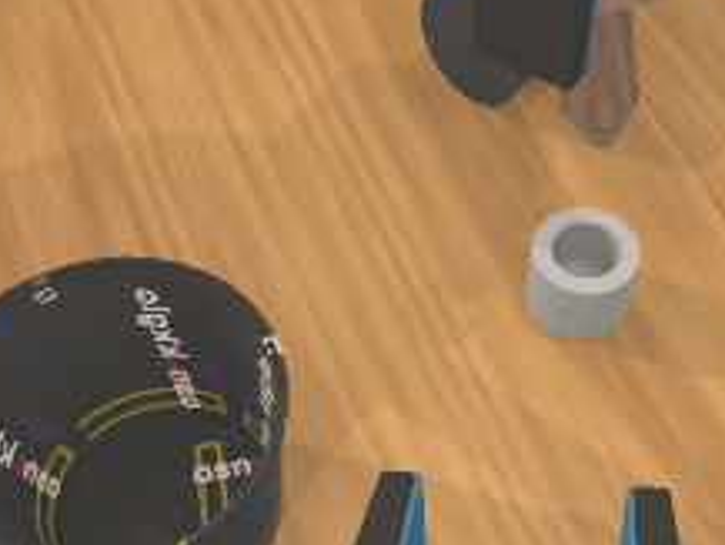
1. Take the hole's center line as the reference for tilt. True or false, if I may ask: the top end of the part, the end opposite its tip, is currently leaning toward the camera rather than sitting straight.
False
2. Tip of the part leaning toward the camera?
Yes
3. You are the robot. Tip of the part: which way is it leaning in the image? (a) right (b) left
a
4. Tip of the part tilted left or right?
Right
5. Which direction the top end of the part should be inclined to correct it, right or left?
It should be inclined to the right.
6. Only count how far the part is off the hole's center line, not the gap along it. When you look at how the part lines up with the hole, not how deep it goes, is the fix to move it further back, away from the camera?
No
